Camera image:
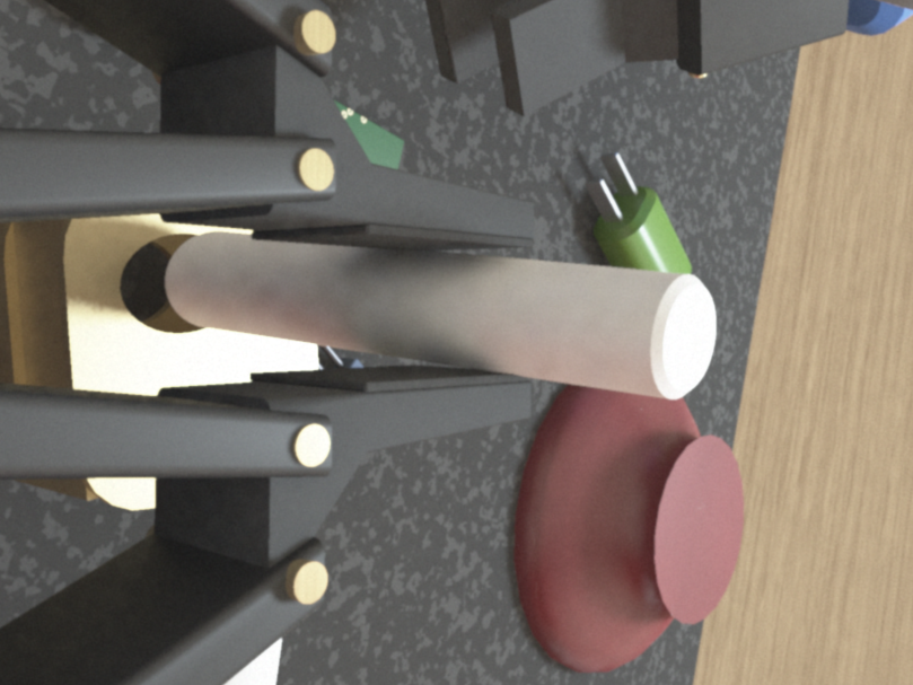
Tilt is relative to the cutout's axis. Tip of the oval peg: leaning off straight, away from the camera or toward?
Toward

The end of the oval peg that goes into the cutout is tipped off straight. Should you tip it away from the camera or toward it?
away

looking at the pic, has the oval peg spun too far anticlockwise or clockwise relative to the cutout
clockwise

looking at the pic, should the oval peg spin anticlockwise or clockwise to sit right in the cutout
anticlockwise

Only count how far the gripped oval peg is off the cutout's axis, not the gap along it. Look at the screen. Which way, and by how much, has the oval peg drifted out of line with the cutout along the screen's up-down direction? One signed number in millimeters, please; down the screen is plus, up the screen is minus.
-1 mm

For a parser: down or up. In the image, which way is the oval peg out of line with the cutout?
up

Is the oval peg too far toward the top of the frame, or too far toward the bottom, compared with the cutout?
Too far toward the top

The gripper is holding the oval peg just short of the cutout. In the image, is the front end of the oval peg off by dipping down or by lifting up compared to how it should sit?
up

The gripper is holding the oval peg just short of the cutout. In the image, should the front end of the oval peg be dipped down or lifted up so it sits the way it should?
down

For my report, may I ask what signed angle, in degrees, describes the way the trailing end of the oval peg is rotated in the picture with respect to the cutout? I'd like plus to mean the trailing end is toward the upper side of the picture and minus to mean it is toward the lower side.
-4°
